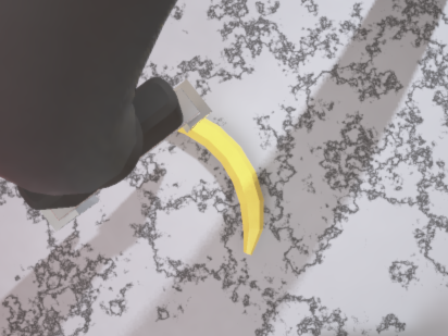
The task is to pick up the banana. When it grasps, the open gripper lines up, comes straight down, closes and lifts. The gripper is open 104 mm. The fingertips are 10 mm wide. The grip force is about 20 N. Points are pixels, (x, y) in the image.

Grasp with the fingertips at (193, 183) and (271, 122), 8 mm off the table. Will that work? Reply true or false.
true
